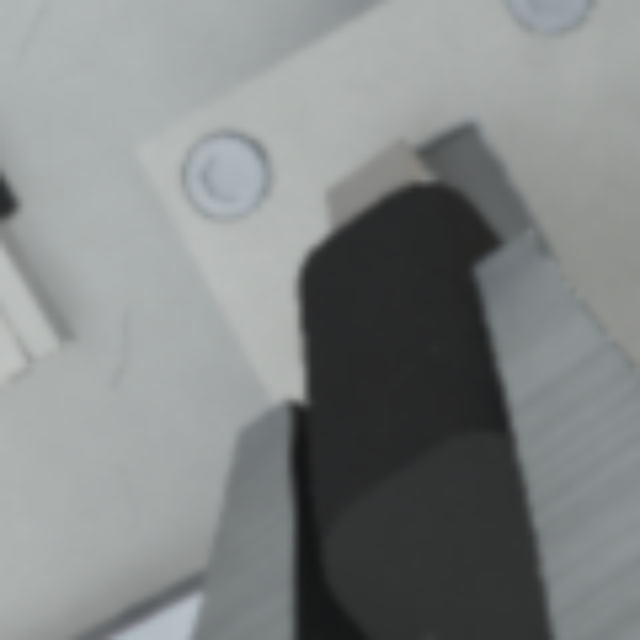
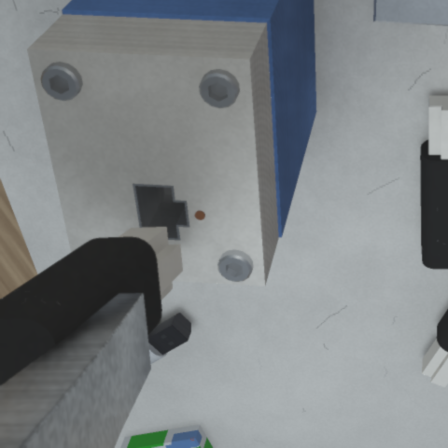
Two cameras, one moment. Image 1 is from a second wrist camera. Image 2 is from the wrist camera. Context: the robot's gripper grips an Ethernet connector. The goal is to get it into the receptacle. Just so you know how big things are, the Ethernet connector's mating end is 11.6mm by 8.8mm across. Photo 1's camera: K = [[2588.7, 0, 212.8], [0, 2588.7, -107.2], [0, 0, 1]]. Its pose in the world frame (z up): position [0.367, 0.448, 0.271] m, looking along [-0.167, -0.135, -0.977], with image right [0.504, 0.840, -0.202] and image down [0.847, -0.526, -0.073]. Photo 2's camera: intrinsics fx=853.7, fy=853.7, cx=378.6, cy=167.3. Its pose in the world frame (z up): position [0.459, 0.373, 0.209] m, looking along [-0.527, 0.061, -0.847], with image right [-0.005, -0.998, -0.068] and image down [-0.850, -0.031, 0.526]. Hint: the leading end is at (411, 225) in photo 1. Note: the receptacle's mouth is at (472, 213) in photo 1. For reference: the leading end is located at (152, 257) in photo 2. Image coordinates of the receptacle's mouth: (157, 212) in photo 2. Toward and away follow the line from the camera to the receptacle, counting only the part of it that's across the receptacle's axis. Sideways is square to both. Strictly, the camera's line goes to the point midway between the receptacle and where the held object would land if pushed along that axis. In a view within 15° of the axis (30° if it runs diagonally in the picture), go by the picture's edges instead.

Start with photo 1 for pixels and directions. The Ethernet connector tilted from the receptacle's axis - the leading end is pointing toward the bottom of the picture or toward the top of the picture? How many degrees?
18° up
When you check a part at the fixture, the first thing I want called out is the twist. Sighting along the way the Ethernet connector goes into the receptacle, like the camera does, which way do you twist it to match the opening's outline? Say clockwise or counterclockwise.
clockwise
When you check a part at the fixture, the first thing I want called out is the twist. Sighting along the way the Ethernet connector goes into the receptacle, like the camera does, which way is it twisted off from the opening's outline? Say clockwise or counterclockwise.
counterclockwise
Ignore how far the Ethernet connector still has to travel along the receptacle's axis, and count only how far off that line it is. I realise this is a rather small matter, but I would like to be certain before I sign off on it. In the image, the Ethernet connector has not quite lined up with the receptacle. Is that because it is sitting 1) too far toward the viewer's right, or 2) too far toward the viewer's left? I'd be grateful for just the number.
2
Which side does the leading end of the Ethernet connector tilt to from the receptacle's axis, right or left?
left
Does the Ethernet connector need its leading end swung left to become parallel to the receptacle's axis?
no
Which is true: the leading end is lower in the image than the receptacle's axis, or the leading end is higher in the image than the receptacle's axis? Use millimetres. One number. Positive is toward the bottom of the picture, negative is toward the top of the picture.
+0.3
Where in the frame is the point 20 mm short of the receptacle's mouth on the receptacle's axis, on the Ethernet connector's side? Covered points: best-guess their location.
(440, 227)
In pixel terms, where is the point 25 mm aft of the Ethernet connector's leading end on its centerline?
(442, 372)
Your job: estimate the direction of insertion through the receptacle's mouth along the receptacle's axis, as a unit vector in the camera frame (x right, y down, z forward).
[0.20, 0.07, 0.98]
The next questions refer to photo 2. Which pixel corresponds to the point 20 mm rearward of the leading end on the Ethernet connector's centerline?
(110, 294)
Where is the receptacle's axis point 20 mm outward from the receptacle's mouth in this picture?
(123, 278)
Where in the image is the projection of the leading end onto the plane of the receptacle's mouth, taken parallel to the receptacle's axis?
(171, 218)
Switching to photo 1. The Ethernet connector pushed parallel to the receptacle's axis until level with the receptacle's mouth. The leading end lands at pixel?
(433, 216)
